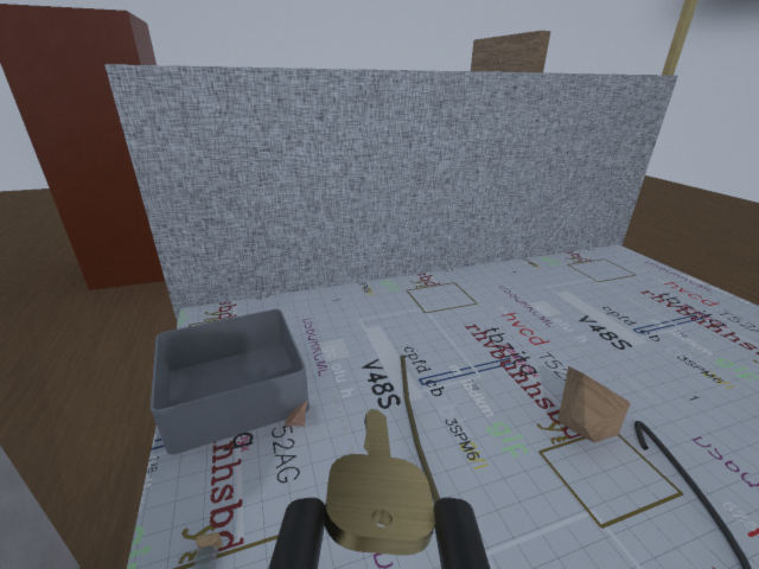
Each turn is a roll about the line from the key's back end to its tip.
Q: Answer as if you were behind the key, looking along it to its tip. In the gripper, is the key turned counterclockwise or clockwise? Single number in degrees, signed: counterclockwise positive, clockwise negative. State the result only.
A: -9.5

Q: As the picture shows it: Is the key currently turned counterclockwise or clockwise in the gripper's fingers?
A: clockwise

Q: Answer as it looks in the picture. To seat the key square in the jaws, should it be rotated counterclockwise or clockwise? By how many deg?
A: counterclockwise, 9.5°
